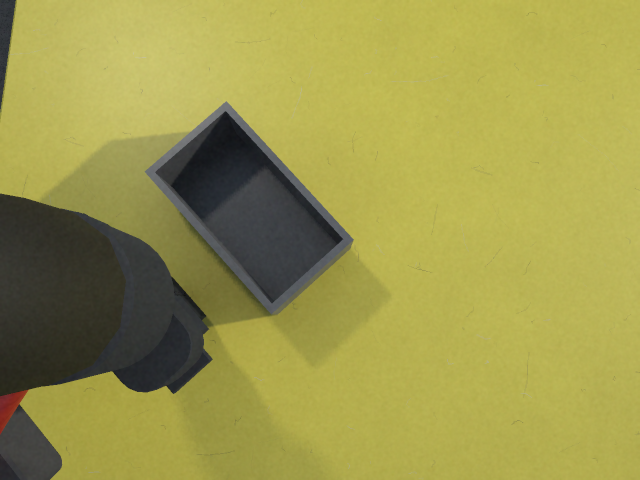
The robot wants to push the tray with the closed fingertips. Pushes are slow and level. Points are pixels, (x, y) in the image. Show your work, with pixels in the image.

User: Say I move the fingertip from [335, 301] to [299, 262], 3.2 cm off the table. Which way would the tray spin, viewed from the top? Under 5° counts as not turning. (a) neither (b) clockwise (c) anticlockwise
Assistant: Center of mass: [253, 213]
The line of the push goes through the center of mass.
That leaves almost no lever to turn it.
Answer: a
